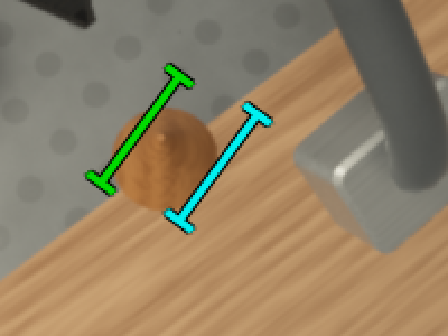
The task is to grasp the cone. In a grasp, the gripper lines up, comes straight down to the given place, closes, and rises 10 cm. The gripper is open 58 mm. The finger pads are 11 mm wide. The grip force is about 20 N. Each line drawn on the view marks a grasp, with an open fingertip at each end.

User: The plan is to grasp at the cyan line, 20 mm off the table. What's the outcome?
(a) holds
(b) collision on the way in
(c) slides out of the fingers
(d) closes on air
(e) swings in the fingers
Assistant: d
